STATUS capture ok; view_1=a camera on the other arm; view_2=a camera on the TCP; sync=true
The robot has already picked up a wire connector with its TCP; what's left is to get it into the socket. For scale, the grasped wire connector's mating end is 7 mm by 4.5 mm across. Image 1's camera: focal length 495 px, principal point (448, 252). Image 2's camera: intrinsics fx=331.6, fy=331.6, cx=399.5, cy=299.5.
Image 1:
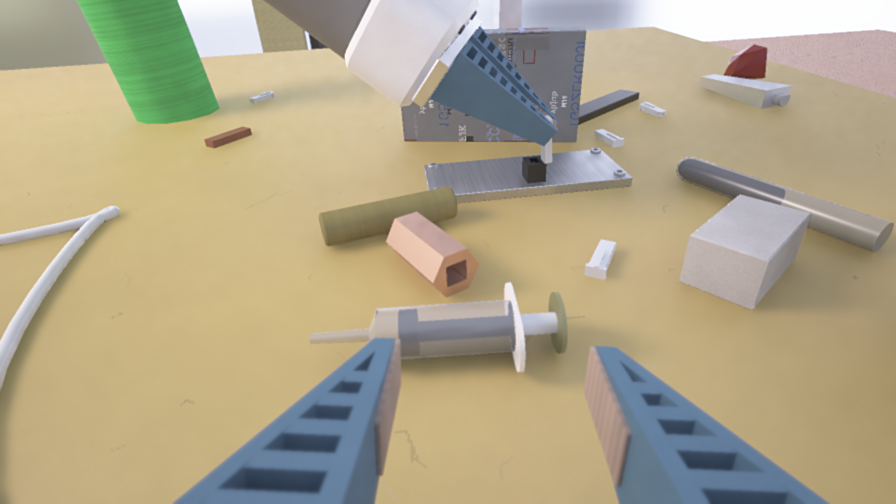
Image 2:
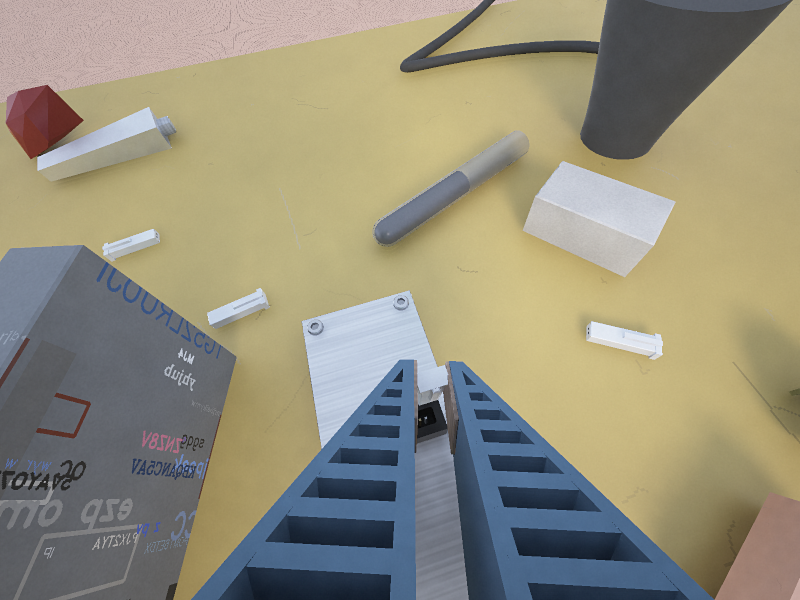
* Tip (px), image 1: (546, 160)
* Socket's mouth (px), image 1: (534, 160)
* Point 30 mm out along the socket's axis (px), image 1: (536, 107)
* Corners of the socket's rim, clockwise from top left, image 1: (528, 158), (537, 157), (540, 162), (531, 163)
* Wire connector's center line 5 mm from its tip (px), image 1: (546, 152)
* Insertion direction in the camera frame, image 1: [0.05, 0.85, 0.53]
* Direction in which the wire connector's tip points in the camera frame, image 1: [0.13, 0.82, 0.56]
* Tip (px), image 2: (426, 395)
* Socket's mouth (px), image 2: (422, 417)
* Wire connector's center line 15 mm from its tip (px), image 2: (430, 386)
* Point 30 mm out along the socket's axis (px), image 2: (422, 393)
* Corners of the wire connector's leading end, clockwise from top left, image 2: (414, 392), (434, 386), (439, 399), (418, 405)
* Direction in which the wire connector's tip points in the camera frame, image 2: [0.01, 0.44, 0.90]
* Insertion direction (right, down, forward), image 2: [0.07, 0.51, 0.86]
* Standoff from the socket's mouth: 0 mm
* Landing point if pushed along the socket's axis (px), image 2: (426, 396)
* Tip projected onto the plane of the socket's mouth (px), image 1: (546, 161)

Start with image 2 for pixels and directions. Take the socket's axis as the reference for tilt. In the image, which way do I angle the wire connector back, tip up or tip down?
Tip down

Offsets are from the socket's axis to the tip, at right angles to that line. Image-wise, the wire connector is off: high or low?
High

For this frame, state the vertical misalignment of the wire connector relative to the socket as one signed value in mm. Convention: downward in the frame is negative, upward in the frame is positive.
+7 mm

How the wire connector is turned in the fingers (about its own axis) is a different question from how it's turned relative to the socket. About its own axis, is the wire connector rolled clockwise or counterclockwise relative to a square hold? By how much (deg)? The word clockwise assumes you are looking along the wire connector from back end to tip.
19° counterclockwise

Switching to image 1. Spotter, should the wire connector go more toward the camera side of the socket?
No
